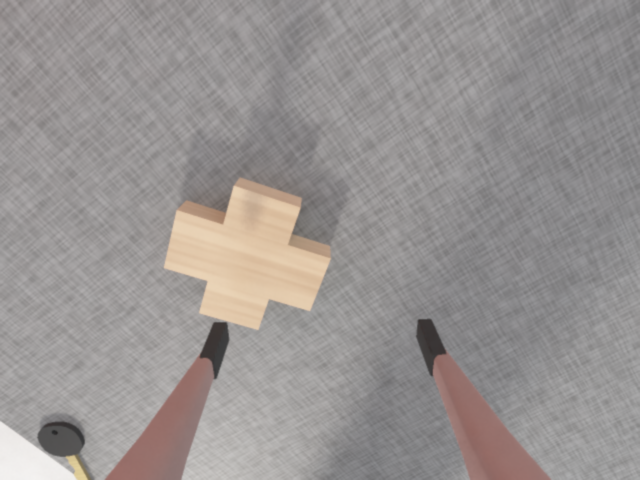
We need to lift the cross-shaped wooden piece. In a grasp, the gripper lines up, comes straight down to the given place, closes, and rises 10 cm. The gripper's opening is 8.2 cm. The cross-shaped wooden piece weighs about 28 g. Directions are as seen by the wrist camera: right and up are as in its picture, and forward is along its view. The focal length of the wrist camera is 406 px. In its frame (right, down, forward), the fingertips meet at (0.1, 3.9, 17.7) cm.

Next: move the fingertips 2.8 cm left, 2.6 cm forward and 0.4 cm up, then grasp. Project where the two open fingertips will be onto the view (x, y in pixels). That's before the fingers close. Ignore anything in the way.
(184, 312) and (348, 309)

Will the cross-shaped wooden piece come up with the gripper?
Yes.
